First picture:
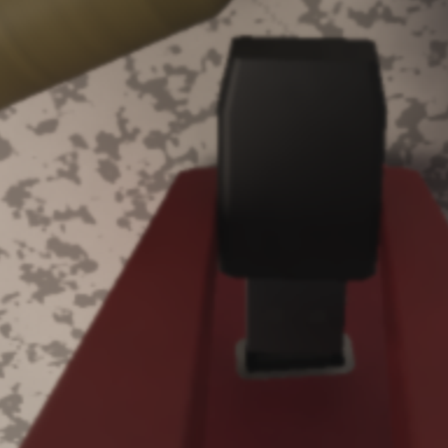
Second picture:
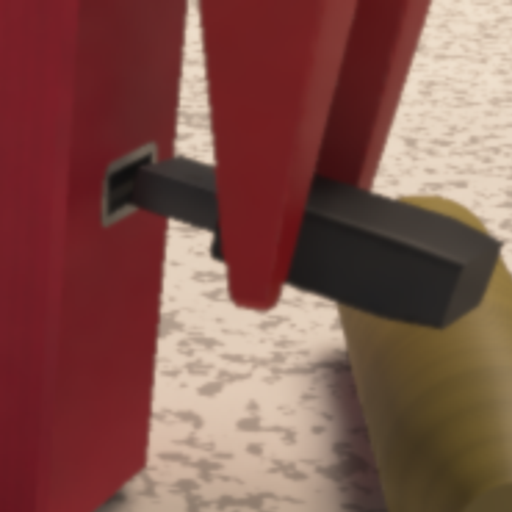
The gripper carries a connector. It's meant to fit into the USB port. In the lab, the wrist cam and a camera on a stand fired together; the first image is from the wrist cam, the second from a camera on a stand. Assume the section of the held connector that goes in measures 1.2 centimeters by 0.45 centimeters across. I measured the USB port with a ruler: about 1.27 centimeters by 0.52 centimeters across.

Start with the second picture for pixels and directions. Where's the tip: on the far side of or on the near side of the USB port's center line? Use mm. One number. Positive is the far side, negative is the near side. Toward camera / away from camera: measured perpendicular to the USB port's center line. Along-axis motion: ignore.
-0.2

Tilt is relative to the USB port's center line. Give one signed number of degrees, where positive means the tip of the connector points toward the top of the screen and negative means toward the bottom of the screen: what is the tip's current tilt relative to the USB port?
9.0

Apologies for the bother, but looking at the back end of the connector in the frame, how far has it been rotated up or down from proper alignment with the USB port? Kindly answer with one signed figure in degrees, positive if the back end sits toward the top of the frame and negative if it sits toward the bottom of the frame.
-9.0°

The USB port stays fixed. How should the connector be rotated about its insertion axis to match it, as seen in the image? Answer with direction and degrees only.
counterclockwise 4.8 degrees

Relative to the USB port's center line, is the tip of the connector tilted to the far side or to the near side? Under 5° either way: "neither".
neither
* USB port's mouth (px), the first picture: [294, 355]
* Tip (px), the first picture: [294, 343]
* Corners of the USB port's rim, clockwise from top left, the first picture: [244, 344], [341, 338], [346, 367], [246, 373]
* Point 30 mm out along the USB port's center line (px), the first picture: [293, 162]
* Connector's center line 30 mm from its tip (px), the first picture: [301, 124]
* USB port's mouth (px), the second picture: [129, 183]
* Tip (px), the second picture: [154, 179]
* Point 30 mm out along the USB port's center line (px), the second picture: [378, 221]
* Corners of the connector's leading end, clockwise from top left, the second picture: [137, 166], [180, 154], [170, 191], [127, 205]
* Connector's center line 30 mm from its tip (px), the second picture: [394, 259]
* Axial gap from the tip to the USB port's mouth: 3.1 mm
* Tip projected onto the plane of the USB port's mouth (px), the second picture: [130, 175]
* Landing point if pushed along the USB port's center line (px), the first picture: [294, 360]
